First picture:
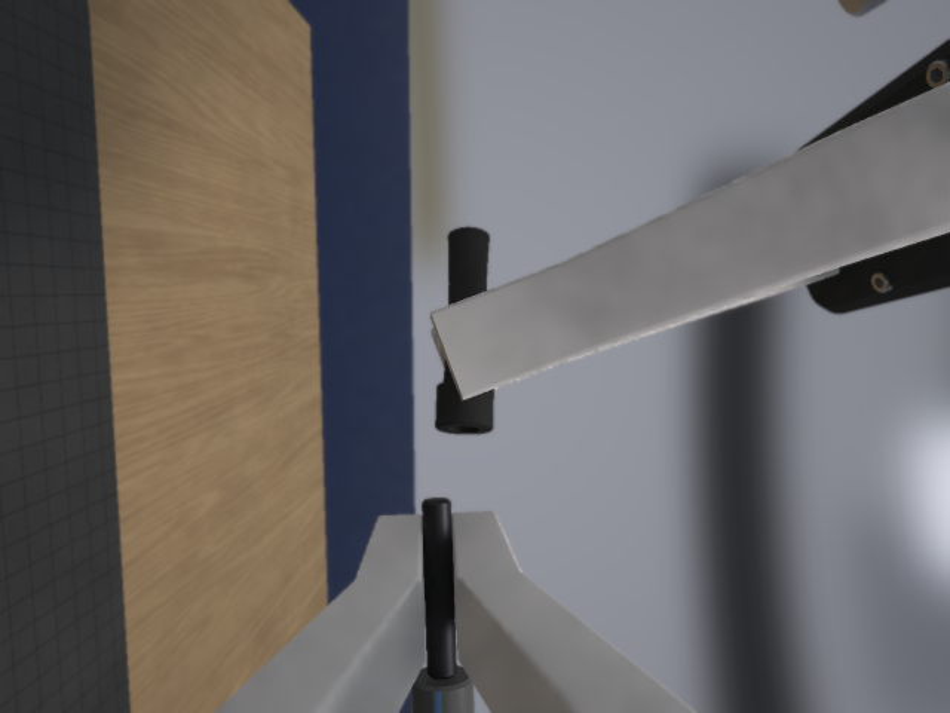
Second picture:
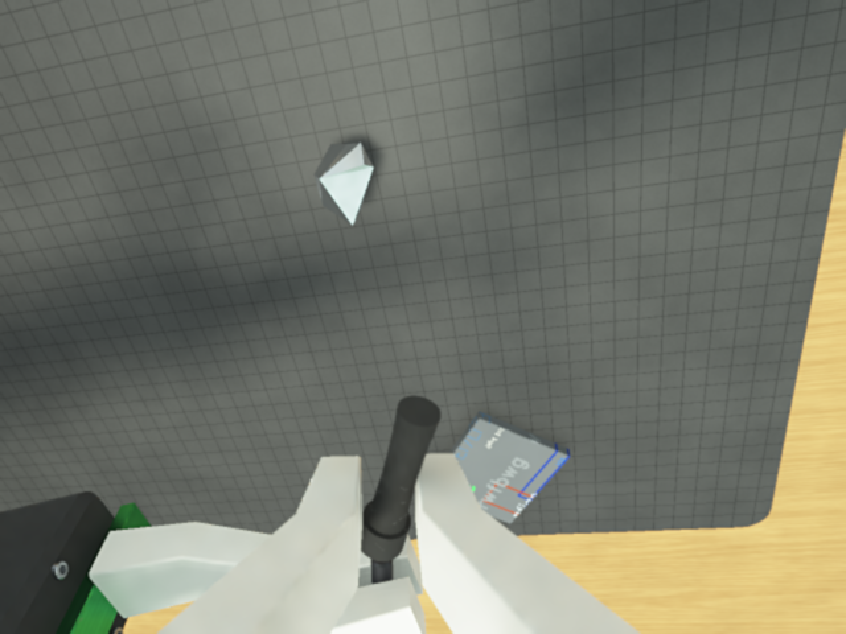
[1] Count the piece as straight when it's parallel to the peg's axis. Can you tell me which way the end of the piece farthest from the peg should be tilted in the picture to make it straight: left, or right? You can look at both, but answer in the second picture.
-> Left

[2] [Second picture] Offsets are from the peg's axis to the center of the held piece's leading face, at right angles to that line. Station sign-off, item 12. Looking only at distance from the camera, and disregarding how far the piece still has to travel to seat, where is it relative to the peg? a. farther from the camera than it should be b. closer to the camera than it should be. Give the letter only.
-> b

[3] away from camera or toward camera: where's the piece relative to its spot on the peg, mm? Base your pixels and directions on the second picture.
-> toward camera, 5.7 mm

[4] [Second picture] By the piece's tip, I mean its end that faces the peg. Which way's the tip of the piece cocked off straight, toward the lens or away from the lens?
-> Away

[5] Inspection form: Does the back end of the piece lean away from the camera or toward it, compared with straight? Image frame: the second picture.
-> The back end leans 4° toward the camera.

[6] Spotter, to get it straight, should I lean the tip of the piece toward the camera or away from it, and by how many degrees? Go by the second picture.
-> Toward the camera, 4°
